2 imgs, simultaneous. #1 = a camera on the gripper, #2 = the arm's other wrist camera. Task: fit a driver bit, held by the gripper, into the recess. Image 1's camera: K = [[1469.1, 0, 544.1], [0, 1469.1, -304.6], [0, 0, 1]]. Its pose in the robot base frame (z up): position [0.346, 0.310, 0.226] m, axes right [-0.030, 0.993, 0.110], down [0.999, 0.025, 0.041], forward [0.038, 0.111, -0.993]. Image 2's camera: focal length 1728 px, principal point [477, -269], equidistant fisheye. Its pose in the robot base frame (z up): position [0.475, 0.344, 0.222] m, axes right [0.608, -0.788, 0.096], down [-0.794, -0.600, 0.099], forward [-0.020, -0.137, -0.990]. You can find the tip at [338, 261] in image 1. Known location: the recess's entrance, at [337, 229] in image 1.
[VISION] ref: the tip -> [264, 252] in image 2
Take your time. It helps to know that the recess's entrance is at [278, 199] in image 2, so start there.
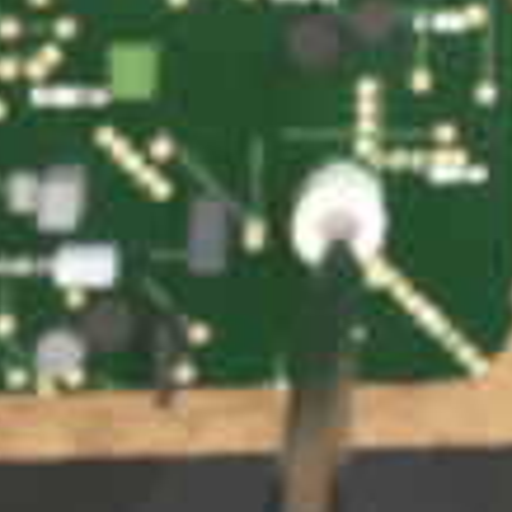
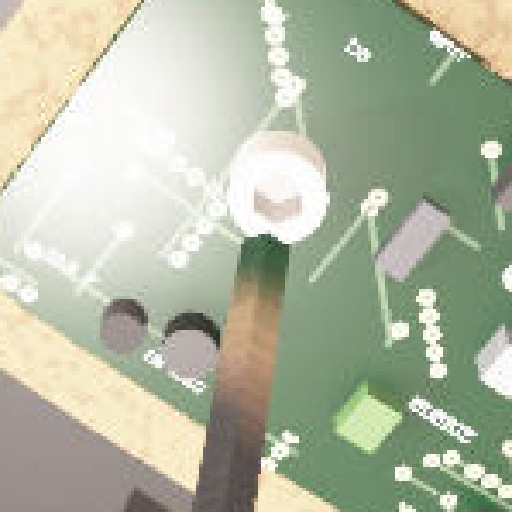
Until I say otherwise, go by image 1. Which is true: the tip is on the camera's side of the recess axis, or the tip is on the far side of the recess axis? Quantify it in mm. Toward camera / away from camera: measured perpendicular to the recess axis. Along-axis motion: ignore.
Camera's side, 1.5 mm
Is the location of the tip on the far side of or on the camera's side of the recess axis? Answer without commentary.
Camera's side
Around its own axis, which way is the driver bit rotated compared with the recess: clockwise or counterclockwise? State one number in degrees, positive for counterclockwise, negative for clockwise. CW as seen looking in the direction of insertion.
-2
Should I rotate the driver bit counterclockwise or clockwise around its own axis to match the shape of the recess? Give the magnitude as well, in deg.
Counterclockwise, 2°
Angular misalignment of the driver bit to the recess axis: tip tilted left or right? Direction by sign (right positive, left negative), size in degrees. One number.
1
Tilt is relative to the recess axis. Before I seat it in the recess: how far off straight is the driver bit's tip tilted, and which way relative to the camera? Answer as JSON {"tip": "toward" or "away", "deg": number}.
{"tip": "away", "deg": 7}
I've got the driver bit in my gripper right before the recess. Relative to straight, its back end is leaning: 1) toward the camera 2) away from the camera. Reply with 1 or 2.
1
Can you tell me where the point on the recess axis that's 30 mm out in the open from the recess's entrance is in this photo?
[329, 348]
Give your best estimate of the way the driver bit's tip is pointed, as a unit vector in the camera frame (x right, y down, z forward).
[-0.10, 0.08, 0.99]
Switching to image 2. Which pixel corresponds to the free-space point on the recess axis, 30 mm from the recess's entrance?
[273, 317]
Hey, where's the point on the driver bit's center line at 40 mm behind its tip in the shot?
[227, 487]
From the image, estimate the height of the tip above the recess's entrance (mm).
12.5 mm
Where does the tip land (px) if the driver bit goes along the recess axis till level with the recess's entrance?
[267, 207]
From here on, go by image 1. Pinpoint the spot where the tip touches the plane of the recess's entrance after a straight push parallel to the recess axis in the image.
[341, 217]
